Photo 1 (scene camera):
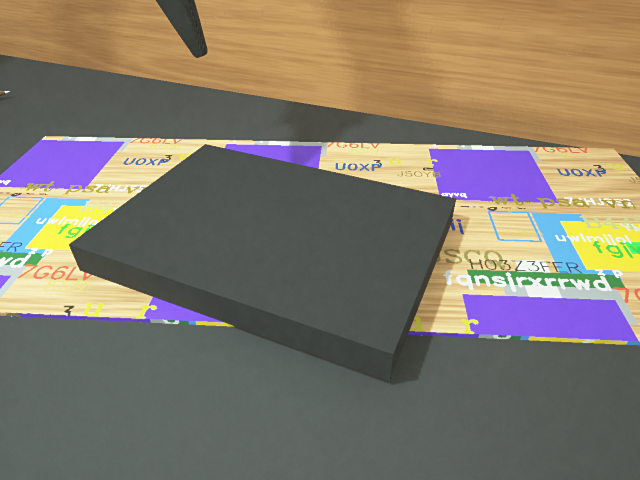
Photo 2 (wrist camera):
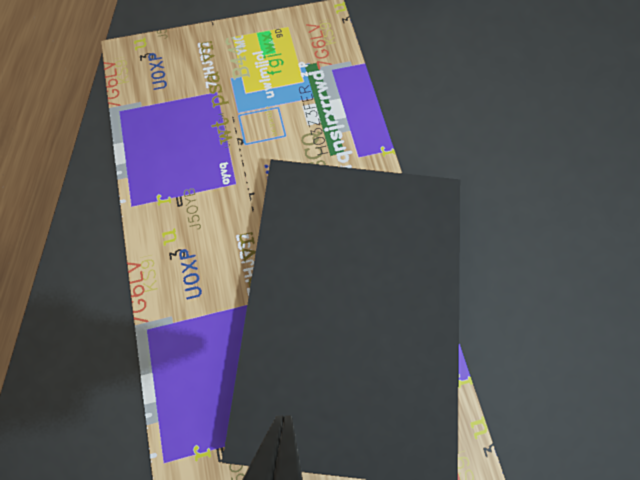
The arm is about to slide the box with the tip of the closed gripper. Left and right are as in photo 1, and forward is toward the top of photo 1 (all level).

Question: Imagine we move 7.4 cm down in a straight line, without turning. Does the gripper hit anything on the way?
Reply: No.
